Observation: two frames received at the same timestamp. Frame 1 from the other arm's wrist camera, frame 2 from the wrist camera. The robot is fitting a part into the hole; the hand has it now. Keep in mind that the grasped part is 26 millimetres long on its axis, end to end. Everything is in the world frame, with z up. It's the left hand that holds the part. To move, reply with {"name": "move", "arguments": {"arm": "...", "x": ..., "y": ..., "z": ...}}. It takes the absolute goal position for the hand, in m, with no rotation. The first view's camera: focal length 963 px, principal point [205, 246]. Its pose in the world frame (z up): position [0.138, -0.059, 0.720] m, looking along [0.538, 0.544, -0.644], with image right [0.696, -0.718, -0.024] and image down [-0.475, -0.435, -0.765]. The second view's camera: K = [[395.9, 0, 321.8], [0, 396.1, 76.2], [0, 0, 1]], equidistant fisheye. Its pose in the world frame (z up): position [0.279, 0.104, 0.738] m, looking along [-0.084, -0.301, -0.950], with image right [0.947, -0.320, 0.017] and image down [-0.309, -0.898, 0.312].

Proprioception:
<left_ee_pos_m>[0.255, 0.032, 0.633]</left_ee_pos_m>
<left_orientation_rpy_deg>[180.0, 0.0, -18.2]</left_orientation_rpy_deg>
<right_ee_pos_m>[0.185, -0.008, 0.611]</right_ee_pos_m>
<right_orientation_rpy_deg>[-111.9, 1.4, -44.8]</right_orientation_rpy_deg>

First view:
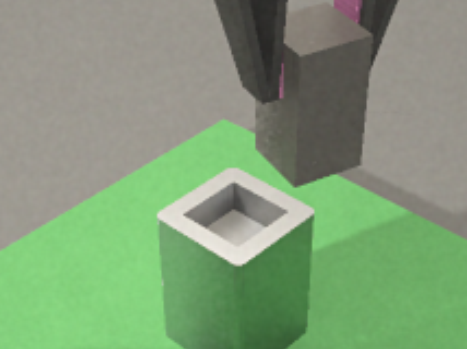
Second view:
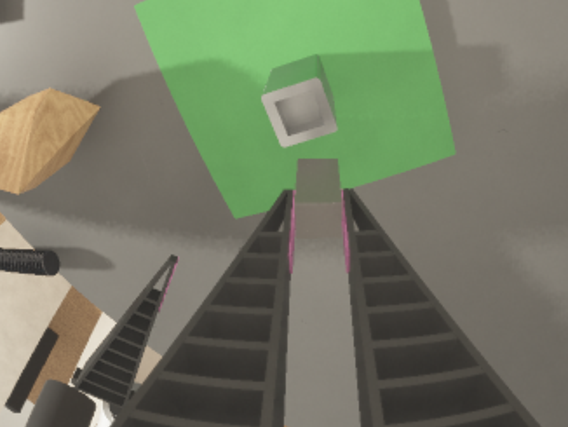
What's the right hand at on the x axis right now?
0.185 m
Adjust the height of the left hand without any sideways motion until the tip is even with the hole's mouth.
{"name": "move", "arguments": {"arm": "left", "x": 0.255, "y": 0.032, "z": 0.612}}
